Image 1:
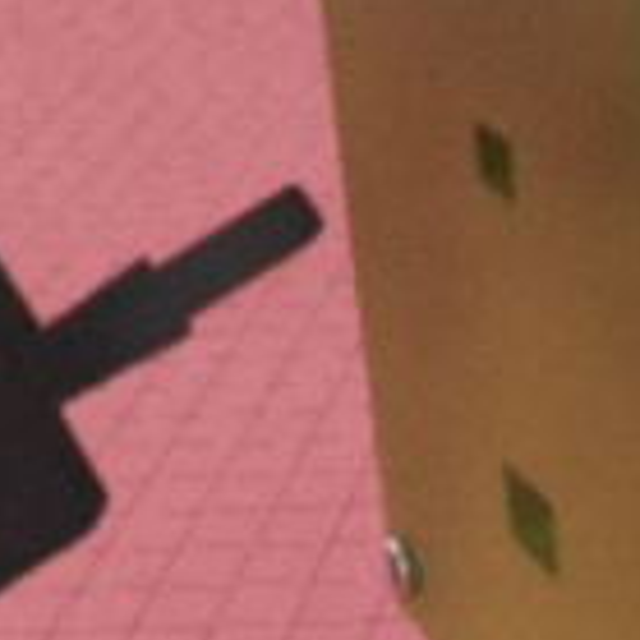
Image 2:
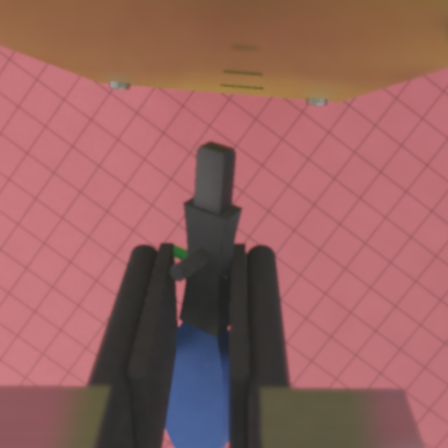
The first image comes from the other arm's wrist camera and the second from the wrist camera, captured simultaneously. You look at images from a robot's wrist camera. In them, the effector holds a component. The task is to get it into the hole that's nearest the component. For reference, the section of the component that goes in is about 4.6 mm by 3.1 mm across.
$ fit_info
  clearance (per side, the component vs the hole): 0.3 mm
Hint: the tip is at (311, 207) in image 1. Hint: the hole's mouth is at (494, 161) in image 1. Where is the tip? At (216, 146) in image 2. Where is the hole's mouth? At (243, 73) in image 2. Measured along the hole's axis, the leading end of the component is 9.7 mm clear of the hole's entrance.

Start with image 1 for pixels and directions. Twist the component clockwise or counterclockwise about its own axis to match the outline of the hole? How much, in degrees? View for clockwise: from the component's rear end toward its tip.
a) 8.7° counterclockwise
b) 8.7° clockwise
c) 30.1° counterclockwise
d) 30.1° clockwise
d

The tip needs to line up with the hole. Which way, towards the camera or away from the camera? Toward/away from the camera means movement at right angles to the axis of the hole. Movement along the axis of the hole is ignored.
Towards

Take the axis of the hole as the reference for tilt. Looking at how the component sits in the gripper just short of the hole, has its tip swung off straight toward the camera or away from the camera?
Its tip has swung 7.5° toward the camera.

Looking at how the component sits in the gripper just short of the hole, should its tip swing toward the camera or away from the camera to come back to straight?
Its tip should swing 7.5° away from the camera.

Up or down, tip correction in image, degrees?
Down 19.0°

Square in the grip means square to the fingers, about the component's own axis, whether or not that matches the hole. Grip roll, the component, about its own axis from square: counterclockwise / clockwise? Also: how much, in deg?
Counterclockwise, 31.7°
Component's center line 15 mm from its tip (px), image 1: (64, 360)
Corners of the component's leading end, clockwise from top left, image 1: (299, 182), (327, 222), (322, 232), (296, 193)
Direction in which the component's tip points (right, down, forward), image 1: [0.78, -0.52, 0.34]
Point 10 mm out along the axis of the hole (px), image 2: (236, 150)
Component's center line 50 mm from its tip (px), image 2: (198, 416)
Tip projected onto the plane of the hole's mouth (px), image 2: (222, 72)
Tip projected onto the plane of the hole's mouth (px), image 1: (477, 169)
